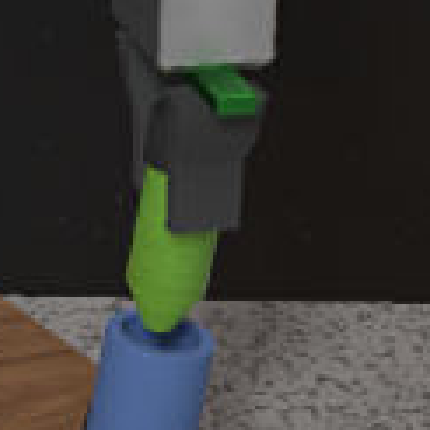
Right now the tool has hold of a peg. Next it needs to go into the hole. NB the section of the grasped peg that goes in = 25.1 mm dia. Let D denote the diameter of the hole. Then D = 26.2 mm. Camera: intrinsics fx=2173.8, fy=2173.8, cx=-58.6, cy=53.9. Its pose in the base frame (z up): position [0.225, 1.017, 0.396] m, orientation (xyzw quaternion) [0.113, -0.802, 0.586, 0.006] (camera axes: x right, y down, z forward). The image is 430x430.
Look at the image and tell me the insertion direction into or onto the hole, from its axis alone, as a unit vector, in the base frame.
[0.00, 0.00, -1.00]

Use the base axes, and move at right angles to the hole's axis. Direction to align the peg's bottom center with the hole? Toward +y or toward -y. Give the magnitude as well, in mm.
Unclear from this view: somewhere between 11.0 mm -y and 1.0 mm +y. I'd look again from closer, or from another side.

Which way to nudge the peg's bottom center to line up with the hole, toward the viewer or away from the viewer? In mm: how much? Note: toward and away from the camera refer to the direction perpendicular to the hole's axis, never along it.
Can't tell exactly from this view: somewhere between 3.0 mm away and 15.0 mm away. A closer look or another angle would help.

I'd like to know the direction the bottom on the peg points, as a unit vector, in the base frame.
[0.00, 0.00, -1.00]

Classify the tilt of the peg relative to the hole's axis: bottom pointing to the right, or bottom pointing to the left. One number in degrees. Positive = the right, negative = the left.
0

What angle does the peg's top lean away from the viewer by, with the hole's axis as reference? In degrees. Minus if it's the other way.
0

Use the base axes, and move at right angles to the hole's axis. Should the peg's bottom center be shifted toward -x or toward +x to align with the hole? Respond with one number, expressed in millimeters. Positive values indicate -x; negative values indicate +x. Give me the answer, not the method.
1.3

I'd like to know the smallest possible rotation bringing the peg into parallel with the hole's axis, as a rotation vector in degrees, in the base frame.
[0, 0, 0]

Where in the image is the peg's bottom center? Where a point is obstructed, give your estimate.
[157, 325]

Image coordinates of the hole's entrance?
[161, 332]

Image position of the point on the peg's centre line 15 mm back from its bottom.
[166, 282]

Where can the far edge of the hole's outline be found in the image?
[164, 316]

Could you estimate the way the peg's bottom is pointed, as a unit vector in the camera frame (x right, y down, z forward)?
[-0.14, 0.94, 0.31]

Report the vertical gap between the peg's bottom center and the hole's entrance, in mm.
5.7

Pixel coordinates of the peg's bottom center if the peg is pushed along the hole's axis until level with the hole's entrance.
[154, 342]
